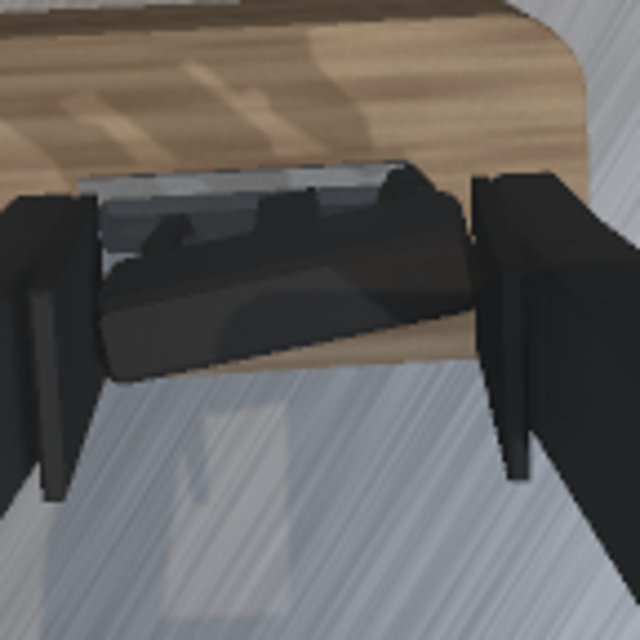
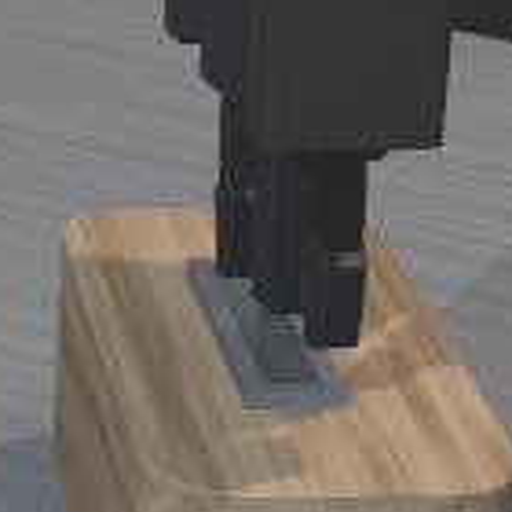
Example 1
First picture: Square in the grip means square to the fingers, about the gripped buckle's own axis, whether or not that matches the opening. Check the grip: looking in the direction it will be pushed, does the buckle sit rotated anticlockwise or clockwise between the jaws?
It sits rotated anticlockwise between the jaws.
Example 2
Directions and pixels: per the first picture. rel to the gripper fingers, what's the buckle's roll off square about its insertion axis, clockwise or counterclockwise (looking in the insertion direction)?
counterclockwise
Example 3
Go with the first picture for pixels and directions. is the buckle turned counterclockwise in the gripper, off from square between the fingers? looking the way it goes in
yes
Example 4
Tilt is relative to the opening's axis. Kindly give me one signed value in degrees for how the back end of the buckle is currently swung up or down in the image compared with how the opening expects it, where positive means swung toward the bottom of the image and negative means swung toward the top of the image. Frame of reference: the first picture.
+2°
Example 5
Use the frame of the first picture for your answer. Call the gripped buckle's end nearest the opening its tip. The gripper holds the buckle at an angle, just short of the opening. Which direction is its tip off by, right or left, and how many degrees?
Right, 5 degrees
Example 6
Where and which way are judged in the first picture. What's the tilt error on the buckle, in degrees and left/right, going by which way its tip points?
5° right
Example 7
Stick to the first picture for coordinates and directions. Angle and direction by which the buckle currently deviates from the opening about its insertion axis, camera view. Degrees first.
10° counterclockwise
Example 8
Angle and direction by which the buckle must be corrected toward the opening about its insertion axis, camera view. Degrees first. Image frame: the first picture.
10° clockwise
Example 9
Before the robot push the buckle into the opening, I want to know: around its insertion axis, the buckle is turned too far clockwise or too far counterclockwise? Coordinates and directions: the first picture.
Too far counterclockwise
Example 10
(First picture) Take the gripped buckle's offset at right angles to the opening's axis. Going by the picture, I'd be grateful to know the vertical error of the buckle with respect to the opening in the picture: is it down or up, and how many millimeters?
Up, 1.3 mm
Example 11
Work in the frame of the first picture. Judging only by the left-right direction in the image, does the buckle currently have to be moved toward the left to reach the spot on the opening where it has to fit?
Yes
